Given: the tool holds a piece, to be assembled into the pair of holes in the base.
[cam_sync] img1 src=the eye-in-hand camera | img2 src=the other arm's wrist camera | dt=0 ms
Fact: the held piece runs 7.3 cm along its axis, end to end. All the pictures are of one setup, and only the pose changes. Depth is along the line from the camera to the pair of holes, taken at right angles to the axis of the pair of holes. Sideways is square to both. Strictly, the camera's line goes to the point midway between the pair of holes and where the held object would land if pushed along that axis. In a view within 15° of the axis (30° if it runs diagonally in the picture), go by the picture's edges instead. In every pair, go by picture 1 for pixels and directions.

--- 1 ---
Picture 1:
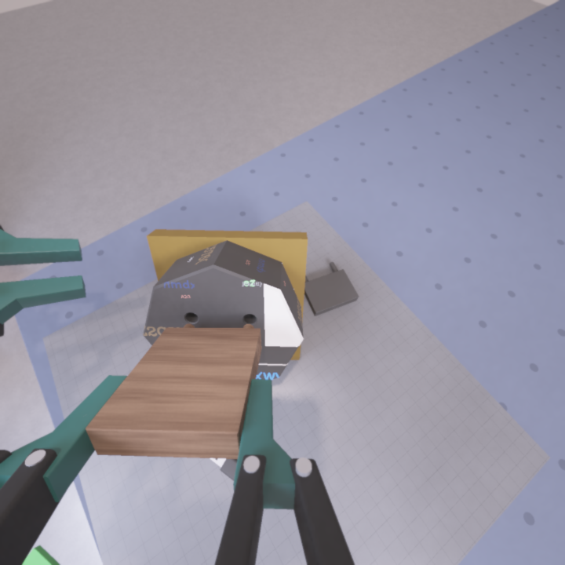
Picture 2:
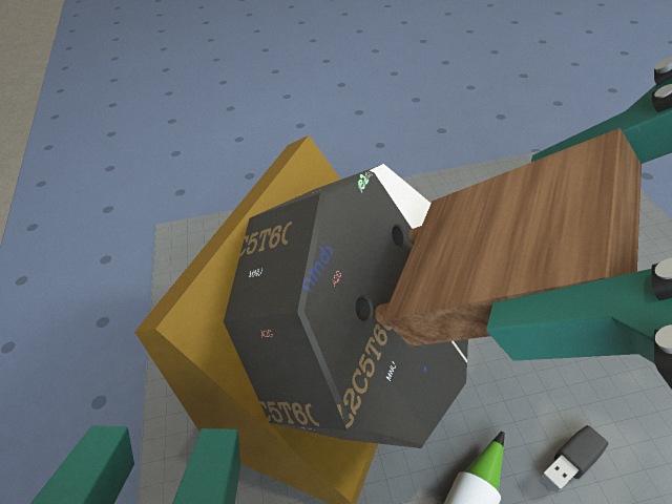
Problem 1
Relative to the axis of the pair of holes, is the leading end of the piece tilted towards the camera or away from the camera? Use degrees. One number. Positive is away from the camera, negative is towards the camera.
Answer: 6
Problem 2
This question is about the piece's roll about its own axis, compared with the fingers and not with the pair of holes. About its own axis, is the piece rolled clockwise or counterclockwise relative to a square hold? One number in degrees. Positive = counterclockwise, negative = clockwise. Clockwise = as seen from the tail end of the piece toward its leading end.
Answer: 2
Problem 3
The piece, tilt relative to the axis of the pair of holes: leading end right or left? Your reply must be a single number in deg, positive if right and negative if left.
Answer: 4
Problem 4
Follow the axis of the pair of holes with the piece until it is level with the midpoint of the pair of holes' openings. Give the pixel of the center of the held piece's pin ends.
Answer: (221, 322)
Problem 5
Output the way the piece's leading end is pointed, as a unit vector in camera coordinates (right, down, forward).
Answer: [0.04, -0.40, 0.92]

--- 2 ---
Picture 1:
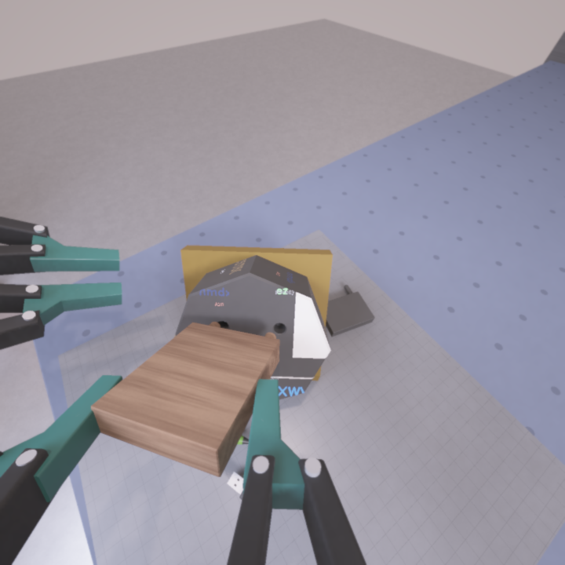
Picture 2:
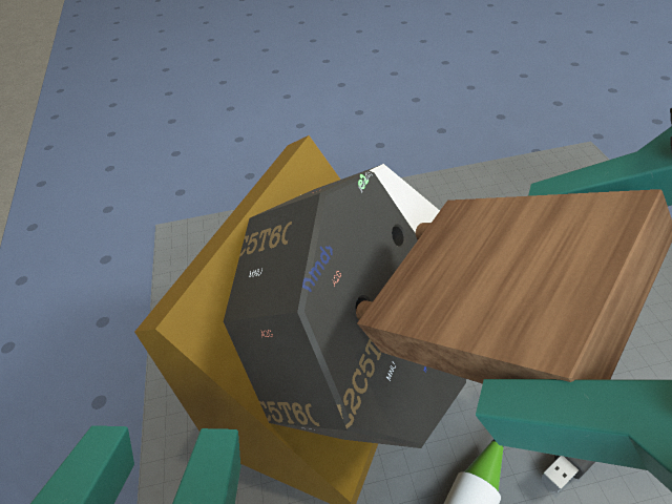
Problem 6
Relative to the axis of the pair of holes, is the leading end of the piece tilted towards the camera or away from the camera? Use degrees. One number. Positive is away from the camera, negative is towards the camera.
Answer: -5
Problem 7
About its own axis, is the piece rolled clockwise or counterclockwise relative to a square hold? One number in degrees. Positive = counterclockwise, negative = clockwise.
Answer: 0
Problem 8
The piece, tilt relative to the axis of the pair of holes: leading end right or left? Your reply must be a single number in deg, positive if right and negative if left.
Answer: 16
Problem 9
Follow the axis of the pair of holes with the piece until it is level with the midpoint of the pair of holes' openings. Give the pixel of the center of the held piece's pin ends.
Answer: (244, 324)
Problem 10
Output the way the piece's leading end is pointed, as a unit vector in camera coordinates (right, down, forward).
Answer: [0.30, -0.36, 0.88]

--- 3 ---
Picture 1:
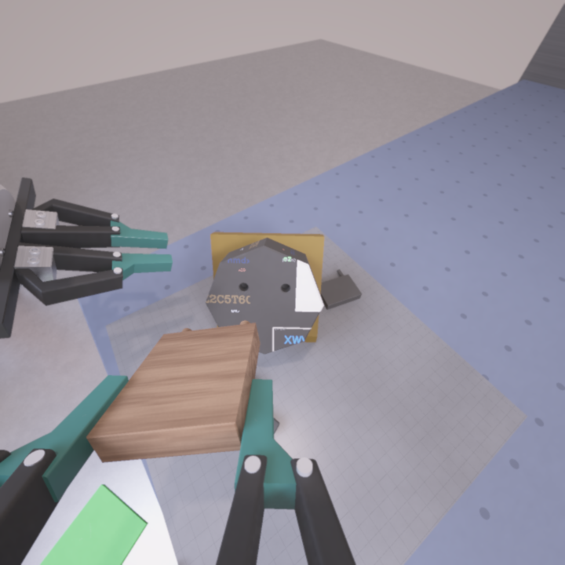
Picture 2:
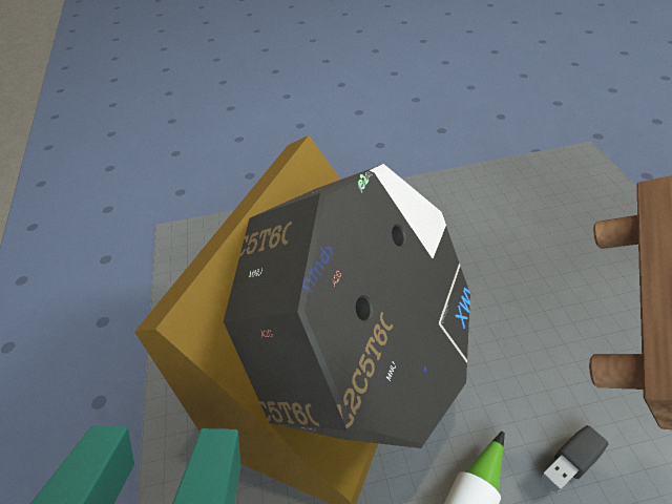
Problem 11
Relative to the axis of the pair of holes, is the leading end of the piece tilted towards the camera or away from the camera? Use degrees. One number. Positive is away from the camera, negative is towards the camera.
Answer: -3
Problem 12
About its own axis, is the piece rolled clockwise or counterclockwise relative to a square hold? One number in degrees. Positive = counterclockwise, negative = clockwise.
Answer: 10
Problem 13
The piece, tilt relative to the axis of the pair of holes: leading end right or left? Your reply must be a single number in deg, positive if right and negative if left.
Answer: -1
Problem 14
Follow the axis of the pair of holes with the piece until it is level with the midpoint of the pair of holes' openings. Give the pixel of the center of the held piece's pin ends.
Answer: (237, 286)
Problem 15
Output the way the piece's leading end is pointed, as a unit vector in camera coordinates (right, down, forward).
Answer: [0.01, -0.39, 0.92]
